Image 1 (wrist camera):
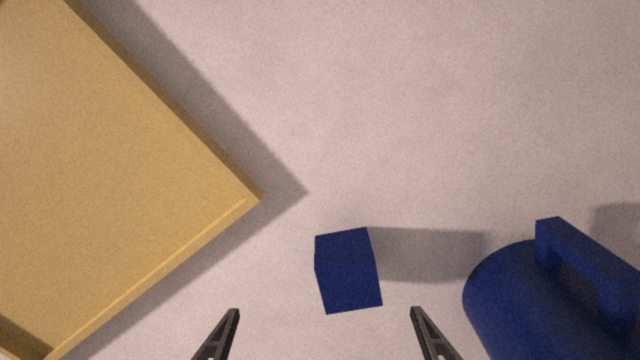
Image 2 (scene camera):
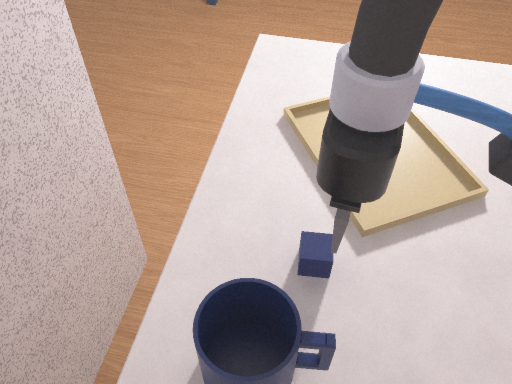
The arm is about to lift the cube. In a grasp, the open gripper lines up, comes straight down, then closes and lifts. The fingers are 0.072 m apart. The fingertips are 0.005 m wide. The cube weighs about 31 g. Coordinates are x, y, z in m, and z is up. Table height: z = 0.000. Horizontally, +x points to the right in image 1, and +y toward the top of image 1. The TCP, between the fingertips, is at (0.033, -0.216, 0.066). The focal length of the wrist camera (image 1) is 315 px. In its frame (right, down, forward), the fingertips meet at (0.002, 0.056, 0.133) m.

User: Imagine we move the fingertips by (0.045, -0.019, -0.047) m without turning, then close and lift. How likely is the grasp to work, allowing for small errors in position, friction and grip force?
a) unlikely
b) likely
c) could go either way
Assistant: a

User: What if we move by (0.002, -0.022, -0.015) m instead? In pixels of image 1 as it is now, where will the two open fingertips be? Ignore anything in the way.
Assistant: (254, 323) and (400, 321)

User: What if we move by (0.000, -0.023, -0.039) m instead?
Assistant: (260, 291) and (387, 289)

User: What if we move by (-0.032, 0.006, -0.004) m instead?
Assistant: (166, 294) and (334, 292)
